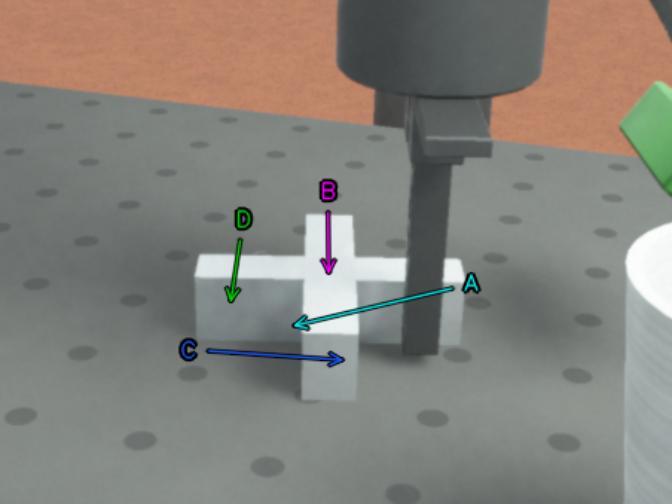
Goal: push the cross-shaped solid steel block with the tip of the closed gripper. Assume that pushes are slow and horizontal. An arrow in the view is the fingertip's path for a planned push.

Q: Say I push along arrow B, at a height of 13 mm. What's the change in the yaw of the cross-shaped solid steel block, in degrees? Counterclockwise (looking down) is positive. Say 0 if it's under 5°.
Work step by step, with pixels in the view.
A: The push goes from (328, 211) to (328, 272).
In the view, it goes mostly down.
The center of mass is at (329, 299).
The push's line passes through the center of mass.
Pushing down, through the center of mass, slides it with almost no turn.
Answer: 0
